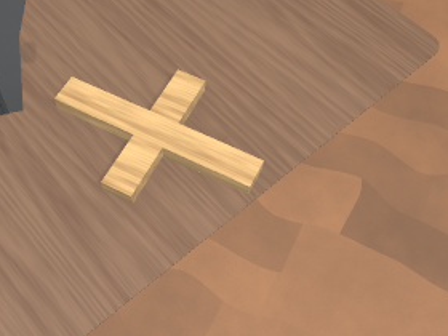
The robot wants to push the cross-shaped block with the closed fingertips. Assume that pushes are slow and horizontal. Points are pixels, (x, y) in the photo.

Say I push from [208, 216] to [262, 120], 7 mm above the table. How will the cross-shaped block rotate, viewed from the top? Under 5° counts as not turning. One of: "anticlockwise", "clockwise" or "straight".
anticlockwise
